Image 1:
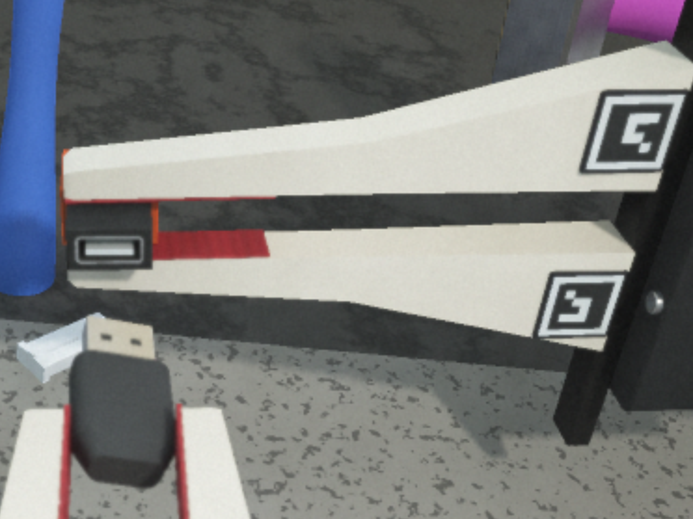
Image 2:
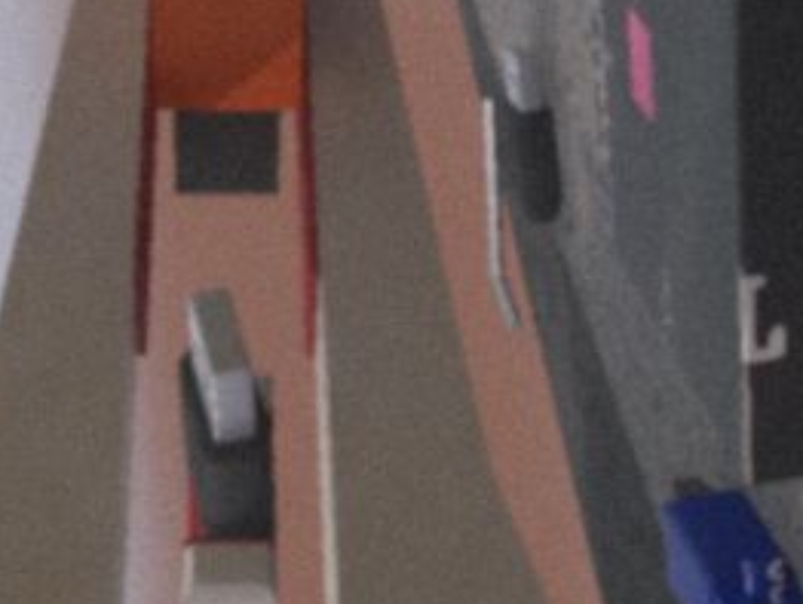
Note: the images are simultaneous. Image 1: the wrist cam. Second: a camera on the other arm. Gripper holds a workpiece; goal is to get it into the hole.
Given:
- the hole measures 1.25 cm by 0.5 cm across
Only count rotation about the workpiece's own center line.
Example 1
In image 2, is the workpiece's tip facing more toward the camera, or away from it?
Toward
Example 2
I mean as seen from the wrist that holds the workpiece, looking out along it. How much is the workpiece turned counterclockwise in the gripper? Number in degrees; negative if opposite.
-13.6
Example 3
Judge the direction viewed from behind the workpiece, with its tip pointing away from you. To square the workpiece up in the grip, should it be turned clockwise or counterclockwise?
Counterclockwise
